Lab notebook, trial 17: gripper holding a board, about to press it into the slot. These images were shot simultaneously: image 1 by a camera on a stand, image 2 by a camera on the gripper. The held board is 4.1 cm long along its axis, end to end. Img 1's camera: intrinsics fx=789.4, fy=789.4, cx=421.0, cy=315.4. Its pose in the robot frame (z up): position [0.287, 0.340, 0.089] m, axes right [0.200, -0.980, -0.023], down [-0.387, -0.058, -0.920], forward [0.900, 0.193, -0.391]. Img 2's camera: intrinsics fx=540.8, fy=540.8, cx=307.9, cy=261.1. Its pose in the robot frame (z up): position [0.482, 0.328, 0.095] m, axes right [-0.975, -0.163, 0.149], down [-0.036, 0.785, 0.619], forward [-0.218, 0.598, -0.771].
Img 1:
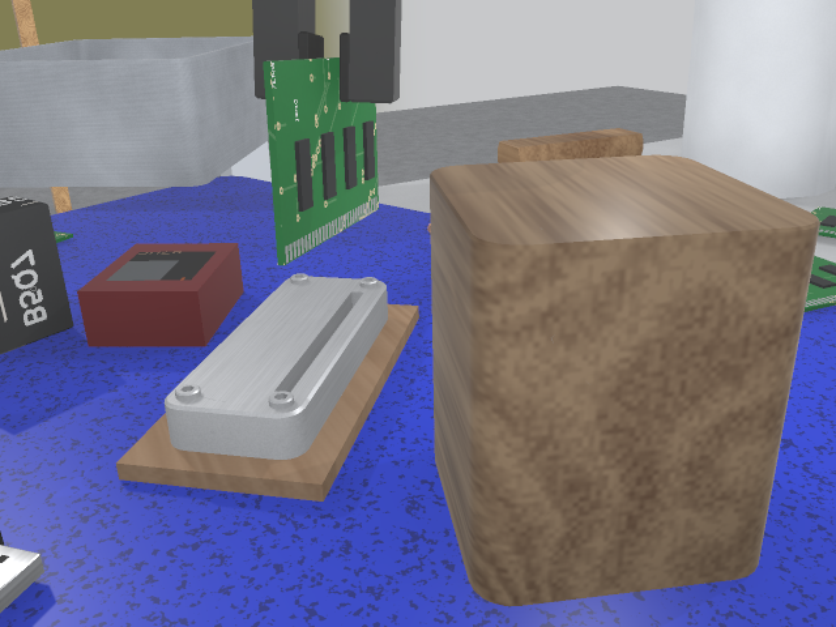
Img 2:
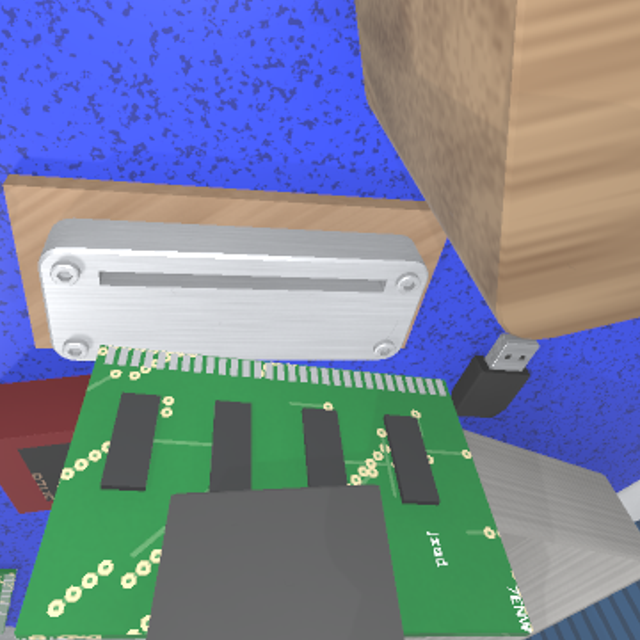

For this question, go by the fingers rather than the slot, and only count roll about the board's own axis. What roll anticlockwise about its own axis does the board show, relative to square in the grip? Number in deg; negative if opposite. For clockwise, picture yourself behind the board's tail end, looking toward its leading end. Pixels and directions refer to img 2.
-14

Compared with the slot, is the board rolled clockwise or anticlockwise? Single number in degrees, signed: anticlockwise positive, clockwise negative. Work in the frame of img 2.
-4

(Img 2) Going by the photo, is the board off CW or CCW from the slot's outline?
It's off 4° CW.

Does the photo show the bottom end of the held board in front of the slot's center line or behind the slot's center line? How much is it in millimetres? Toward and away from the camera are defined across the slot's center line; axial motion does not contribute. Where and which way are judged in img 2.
in front, 5.1 mm

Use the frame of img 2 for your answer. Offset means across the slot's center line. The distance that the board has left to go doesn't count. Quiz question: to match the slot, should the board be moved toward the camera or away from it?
Away from it

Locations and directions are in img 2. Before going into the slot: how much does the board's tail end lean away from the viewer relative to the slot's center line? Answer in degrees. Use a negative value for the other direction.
-1
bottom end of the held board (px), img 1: x=335, y=233
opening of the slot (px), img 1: x=325, y=335
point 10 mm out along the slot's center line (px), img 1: x=322, y=300
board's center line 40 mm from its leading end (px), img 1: x=327, y=63
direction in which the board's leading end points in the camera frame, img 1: [0.01, 0.95, 0.33]
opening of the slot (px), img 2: x=250, y=282
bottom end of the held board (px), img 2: x=283, y=365
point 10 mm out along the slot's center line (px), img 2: x=253, y=313
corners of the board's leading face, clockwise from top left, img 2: x=107, y=344, x=439, y=378, x=436, y=383, x=106, y=351
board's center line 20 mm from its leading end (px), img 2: x=289, y=469
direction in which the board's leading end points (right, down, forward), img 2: [-0.08, -0.62, 0.78]
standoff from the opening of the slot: 29.3 mm
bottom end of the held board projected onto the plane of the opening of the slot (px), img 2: x=267, y=262
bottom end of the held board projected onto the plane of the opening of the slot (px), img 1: x=342, y=341
